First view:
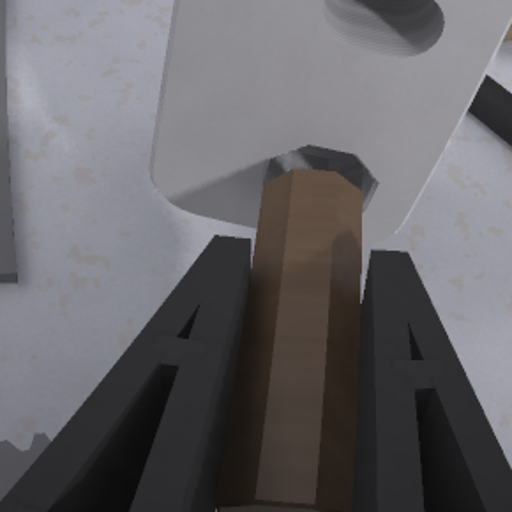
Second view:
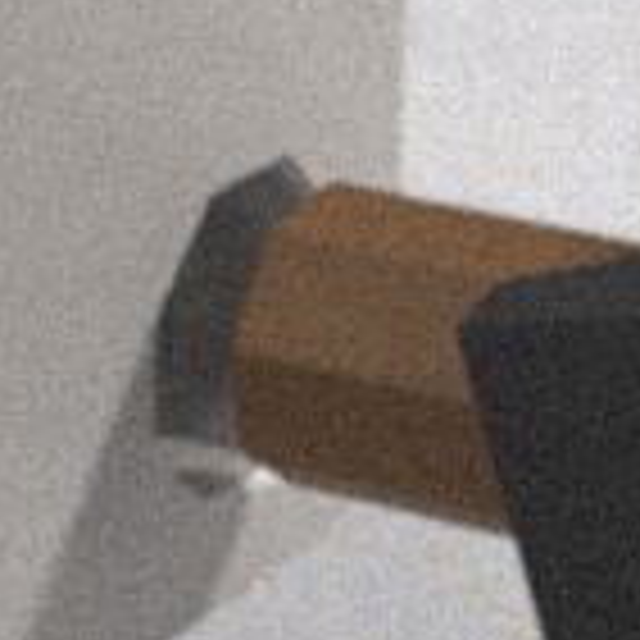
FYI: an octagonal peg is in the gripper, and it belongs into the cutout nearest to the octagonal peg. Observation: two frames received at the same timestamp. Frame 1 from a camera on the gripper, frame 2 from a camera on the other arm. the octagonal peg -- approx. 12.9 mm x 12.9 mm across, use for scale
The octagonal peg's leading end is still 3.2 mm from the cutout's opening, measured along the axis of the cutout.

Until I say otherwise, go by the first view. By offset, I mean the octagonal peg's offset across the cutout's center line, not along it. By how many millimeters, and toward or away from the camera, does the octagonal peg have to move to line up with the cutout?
1 mm away from the camera.

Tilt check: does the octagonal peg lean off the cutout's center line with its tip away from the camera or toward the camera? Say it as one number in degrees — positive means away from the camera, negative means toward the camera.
-1

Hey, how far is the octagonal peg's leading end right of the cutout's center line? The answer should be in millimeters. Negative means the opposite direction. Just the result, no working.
-1

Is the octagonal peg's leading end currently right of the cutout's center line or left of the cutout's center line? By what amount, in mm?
Left, 1 mm

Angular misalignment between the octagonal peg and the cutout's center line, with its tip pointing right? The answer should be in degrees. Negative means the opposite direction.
-1
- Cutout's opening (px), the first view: (317, 187)
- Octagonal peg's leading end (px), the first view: (312, 198)
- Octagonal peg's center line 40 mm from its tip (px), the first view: (285, 492)
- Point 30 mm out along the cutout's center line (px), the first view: (297, 384)
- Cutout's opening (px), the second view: (250, 335)
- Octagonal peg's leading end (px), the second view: (302, 330)
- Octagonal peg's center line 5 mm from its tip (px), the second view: (399, 352)
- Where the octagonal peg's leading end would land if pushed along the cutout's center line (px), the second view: (241, 317)
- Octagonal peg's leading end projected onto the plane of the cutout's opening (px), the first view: (313, 180)

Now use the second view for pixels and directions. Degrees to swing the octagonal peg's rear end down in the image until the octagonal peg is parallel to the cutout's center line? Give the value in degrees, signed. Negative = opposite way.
-1
